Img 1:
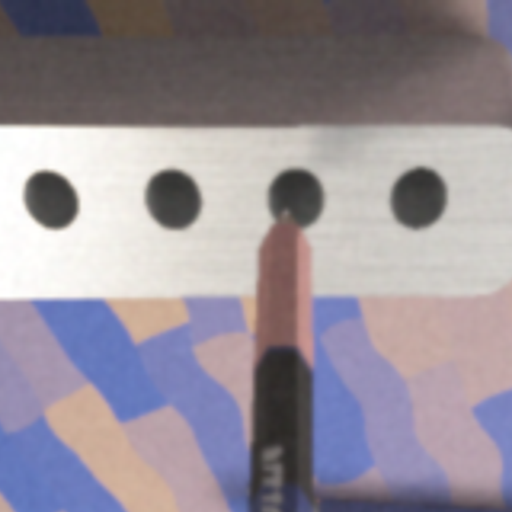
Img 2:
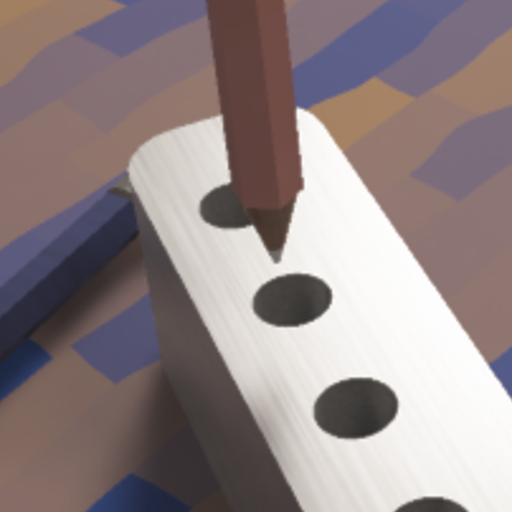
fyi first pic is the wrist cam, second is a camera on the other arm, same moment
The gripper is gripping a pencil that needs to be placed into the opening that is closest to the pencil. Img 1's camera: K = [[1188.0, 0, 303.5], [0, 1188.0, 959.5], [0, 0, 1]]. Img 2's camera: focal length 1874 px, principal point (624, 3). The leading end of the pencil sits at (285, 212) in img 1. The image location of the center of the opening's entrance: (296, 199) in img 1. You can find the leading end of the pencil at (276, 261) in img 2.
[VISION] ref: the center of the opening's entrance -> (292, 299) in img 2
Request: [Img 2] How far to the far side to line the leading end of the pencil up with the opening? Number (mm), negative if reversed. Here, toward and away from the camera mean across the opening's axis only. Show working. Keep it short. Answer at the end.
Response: Img 2: leading end at (276, 261), opening at (292, 299)
Img 1: leading end at (285, 212), opening at (296, 199)
Let g be the gap along the axis, d the offset away from img 2's camera, and s the offset to the right in img 2
s ≈ -1.2 mm
In img 2 it looks 4.2 mm out along the axis: 0.75 g + 0.67 d = 4.2
In img 1 it looks -1.5 mm across the axis (right is positive): 0.97 d - 0.26 s = -1.5
Solving: g = 7.3 mm, d = -1.9 mm
=> 1.9

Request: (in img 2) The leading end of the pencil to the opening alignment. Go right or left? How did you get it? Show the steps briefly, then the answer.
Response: Leading end at (276, 261), opening at (292, 299)
Gap along the axis ≈ 7.2 mm
Pushed straight in, it lands at (283, 312)
Its miss has a component of 10.9 px left
Scale that way ≈ 9.44 px/mm
Offset = 10.9 / 9.44 = 1.2 mm
=> Right

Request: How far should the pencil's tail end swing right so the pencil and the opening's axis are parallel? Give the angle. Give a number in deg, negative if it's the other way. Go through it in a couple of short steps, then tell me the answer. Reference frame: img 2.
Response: Leading end at (276, 261)
20 mm back along its center line: (258, 109)
If it were straight, that would be at (258, 109)
The difference has a component of 0.0 px right
At about 10.24 px/mm, that's 0.0 / 10.24 = 0.0 mm
Its tail end leans asin(0.0 / 20) = 0° that way
=> 0

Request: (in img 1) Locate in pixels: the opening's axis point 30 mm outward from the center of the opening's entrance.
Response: (295, 311)

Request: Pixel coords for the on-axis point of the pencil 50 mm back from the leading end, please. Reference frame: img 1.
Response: (282, 422)

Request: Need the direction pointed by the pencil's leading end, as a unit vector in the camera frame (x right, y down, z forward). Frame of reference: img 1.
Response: [0.00, -0.84, 0.53]

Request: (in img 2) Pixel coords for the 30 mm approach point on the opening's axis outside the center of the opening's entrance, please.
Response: (266, 74)

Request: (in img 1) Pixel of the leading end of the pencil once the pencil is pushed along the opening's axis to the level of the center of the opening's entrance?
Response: (286, 187)
